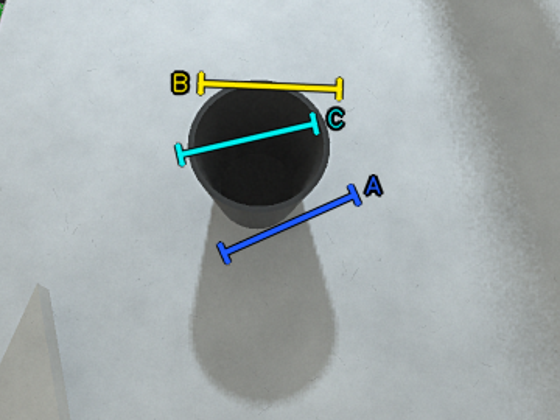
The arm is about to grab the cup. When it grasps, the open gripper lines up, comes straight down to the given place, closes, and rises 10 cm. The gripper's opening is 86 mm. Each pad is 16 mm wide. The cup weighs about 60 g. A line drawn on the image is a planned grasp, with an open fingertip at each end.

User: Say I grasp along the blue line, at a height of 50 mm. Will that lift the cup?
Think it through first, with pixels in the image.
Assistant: Open fingertips: (223, 253) and (354, 195)
Way in: clear.
The fingers overlap it by 28 mm from their tips.
They meet a corner or a slope.
That's too steep for friction to hold.
Answer: No
